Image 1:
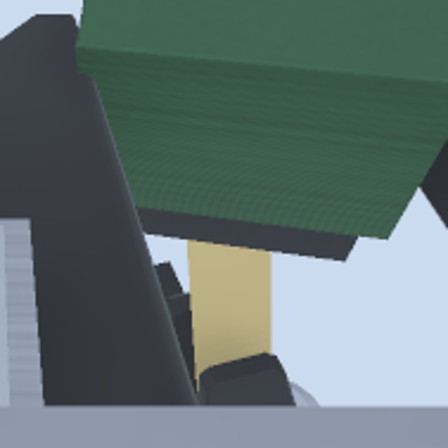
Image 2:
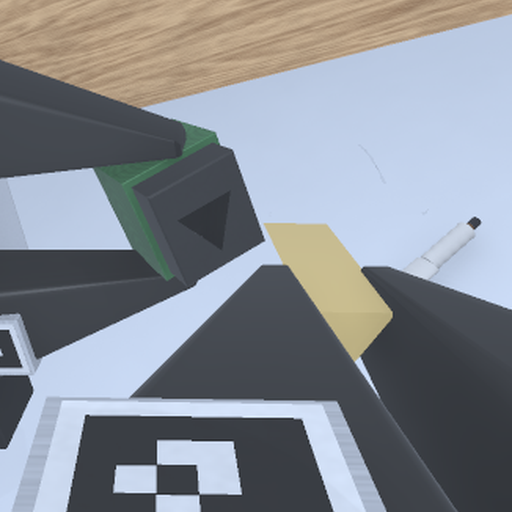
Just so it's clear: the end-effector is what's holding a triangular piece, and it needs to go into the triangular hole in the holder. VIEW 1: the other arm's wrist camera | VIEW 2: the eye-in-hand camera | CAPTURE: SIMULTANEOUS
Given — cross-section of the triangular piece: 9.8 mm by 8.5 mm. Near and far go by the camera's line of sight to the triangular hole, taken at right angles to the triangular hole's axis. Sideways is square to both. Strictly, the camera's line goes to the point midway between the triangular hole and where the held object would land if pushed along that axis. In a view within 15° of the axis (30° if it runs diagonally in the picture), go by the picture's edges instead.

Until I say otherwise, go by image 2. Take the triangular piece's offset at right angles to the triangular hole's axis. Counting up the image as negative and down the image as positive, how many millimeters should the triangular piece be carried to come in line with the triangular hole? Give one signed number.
+4.0 mm

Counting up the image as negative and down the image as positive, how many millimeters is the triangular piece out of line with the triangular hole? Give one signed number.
-4.0 mm

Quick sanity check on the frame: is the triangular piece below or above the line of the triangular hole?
Above

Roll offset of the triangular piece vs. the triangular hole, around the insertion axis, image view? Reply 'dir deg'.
cw 25

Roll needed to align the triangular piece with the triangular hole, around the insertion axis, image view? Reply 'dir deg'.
ccw 25

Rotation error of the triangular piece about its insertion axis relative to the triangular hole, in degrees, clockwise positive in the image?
+25

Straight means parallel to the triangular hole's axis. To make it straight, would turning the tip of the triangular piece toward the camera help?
Yes

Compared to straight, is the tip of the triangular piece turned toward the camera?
No

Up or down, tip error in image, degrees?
Up 12°

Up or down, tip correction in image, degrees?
Down 12°
